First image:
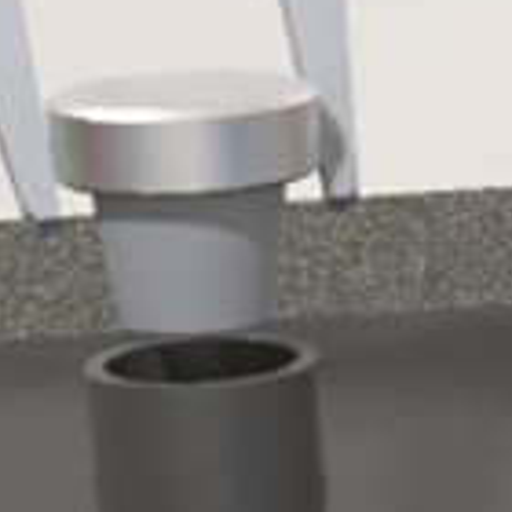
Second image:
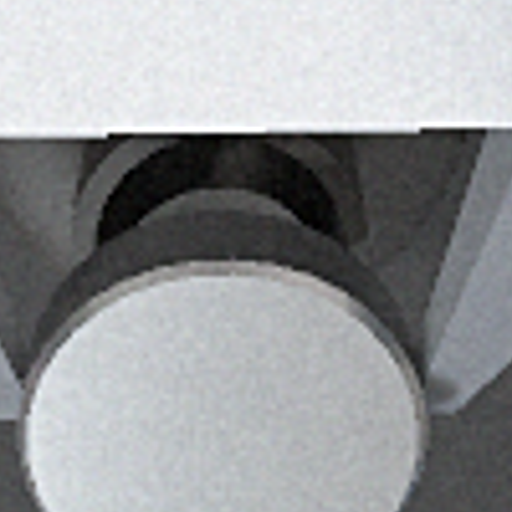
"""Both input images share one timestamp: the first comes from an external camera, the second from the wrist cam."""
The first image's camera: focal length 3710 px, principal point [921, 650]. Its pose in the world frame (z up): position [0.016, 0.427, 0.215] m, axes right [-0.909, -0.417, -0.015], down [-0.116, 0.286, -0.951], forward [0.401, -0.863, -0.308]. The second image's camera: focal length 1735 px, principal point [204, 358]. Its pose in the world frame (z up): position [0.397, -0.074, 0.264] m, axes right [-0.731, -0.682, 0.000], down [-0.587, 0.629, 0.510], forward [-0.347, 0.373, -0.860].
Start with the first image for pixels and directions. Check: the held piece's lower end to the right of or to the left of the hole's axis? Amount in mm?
0 mm
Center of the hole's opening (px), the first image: [201, 360]
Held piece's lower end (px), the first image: [198, 315]
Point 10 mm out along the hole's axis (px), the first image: [196, 293]
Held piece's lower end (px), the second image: [220, 282]
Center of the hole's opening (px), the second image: [219, 251]
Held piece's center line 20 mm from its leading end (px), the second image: [221, 376]
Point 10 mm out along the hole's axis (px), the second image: [220, 293]
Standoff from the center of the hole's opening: 7 mm
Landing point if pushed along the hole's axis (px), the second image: [219, 253]
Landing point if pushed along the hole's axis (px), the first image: [202, 360]
